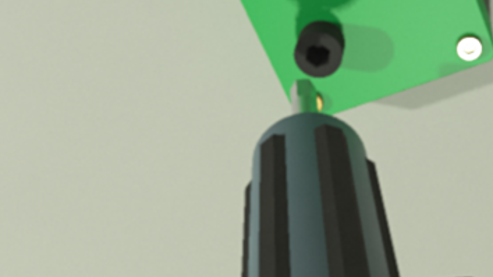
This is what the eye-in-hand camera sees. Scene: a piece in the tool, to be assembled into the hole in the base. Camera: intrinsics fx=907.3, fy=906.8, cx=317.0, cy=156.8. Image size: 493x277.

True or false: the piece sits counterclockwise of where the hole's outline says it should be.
False.
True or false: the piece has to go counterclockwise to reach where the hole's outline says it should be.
True.
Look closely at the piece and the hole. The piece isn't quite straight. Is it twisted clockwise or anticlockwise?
clockwise
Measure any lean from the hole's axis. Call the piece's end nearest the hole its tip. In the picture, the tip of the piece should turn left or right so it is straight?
right
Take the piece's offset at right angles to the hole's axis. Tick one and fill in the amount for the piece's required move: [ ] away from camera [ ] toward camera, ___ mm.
Toward camera, 3.0 mm
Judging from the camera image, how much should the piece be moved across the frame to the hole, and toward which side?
1.2 mm toward the right
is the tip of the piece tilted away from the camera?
yes
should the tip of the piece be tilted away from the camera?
no
